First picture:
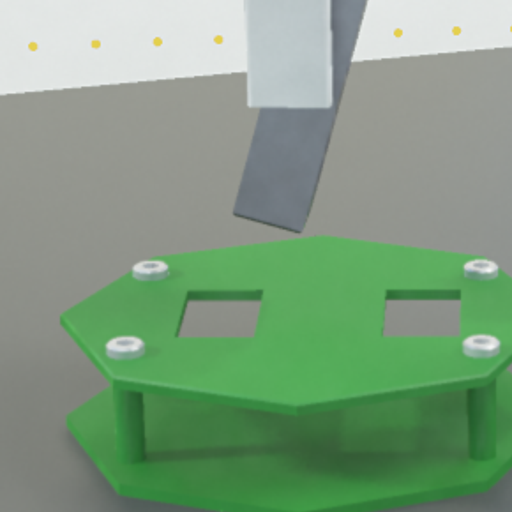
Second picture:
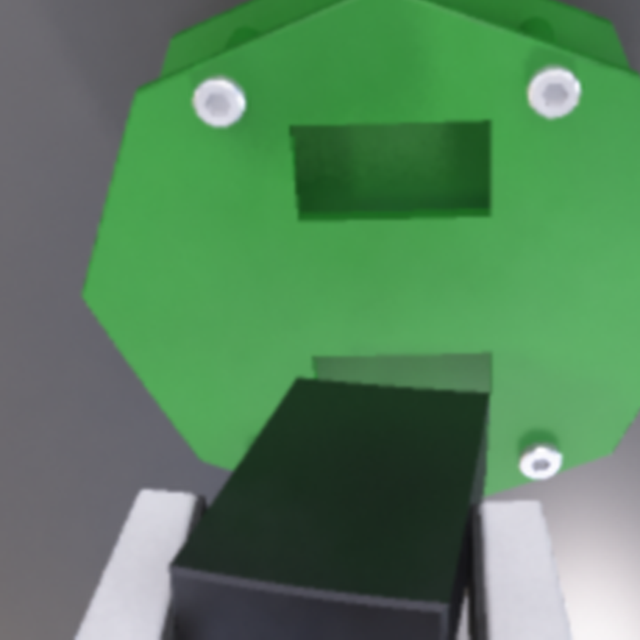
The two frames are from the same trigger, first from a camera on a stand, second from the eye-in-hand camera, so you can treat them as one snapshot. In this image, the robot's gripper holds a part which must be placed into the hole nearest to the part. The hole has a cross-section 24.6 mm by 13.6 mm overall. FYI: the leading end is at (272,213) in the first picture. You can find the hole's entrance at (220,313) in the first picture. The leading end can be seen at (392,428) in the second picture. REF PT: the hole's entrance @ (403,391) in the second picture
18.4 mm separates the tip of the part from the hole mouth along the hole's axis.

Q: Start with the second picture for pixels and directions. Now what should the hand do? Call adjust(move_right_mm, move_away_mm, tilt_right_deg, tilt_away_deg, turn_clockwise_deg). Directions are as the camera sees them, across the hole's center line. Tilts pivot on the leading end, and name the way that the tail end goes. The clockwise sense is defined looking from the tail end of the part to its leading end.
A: adjust(1.3, 9.6, 8, 16, -2)
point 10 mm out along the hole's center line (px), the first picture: (217,259)
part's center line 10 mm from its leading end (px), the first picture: (286,159)
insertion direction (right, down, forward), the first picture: [-0.03, 0.93, 0.36]
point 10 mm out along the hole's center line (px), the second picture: (401,439)
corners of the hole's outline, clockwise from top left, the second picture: (312,355), (490,352), (490,423), (320,426)
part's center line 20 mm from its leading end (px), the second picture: (359,511)
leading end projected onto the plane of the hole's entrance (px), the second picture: (395,338)
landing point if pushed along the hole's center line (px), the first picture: (275,311)
